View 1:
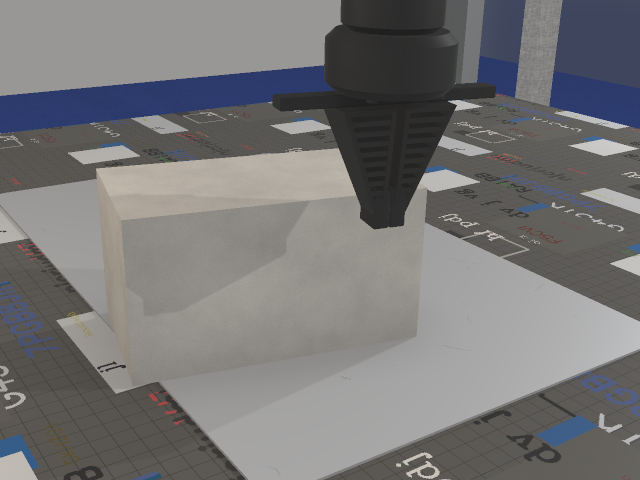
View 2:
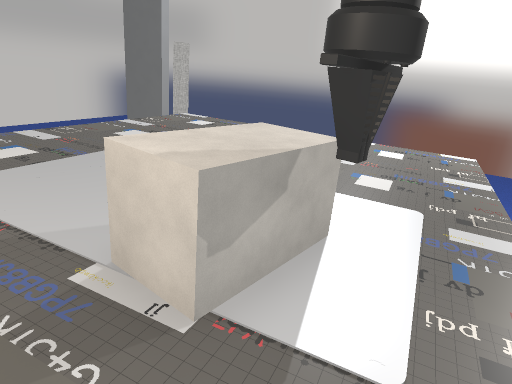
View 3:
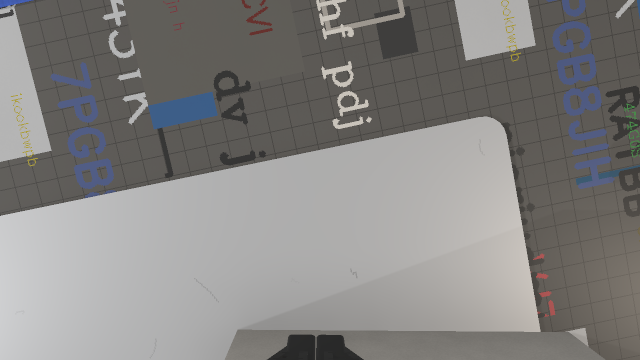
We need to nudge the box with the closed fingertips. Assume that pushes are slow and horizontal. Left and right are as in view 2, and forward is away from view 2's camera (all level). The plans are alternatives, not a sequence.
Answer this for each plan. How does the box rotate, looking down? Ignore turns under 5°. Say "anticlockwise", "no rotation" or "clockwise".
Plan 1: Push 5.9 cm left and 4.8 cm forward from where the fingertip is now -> anticlockwise
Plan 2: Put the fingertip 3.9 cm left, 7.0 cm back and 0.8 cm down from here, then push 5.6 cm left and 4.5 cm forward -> clockwise
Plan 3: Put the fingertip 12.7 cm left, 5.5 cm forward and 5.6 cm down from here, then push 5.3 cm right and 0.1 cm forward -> clockwise
